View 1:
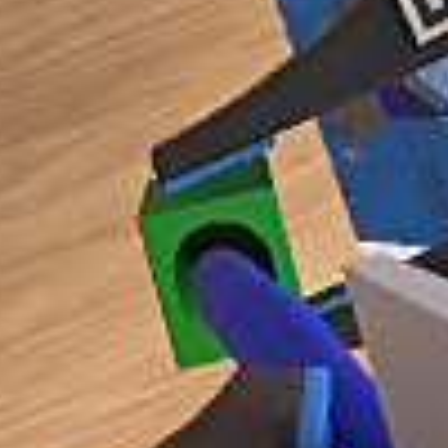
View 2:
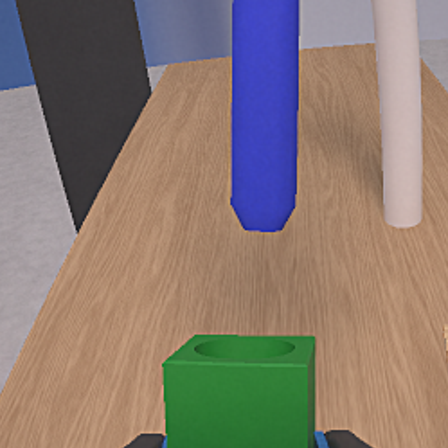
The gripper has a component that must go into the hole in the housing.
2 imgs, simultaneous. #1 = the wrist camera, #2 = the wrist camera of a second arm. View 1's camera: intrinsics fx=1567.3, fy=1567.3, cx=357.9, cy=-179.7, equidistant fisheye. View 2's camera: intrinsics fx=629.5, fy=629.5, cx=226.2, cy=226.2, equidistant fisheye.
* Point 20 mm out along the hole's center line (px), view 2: (241, 228)
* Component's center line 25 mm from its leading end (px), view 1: (247, 312)
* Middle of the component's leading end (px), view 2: (262, 228)
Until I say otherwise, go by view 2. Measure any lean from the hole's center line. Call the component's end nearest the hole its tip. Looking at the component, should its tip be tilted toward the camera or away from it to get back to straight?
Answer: toward
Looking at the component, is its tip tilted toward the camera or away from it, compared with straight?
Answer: away
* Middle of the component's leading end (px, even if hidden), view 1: (220, 286)
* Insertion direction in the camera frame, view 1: [-0.09, 0.08, 0.99]
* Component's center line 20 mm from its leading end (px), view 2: (264, 105)
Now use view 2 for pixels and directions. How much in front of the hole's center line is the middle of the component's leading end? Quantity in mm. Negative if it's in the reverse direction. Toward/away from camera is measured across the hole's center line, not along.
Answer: 0.7
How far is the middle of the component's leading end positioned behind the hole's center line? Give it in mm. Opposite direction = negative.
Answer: -0.7
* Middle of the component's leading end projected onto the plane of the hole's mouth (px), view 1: (220, 256)
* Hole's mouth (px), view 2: (244, 347)
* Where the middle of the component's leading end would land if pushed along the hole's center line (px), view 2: (265, 348)
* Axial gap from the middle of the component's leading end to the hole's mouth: 19.9 mm
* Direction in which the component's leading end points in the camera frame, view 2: [-0.01, 0.98, 0.19]
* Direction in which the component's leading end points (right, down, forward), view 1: [-0.20, 0.17, 0.96]
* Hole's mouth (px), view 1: (226, 279)
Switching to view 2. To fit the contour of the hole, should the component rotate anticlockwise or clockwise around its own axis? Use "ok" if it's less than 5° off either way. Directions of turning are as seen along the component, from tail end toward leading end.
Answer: ok
